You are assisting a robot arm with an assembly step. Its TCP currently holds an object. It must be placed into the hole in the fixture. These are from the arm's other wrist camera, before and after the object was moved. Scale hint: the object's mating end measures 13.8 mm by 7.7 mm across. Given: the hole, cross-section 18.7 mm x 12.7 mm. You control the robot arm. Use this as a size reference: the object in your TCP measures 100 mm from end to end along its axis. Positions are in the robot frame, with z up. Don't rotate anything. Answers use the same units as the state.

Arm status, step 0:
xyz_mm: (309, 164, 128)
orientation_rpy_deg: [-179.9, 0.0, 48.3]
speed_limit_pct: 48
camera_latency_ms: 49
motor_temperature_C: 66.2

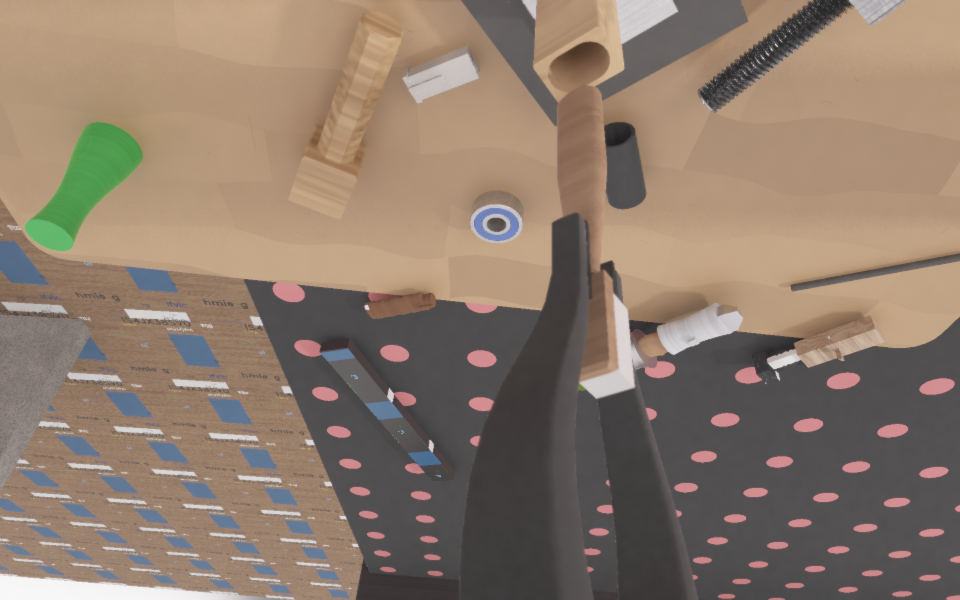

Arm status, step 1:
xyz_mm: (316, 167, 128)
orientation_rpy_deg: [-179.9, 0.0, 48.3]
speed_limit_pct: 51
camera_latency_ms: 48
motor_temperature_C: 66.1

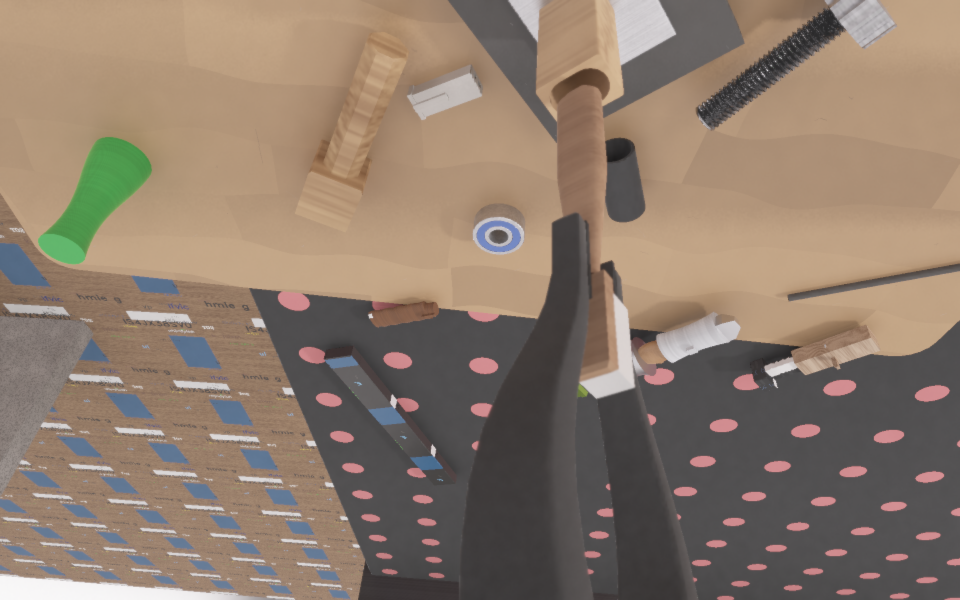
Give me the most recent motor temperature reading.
66.1 C
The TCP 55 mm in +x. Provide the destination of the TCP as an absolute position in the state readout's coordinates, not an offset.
(371, 167, 128)
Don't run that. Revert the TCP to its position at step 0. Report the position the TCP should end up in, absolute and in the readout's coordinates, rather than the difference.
(309, 164, 128)
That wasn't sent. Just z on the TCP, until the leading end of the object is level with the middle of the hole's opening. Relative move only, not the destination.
(0, 0, -1)
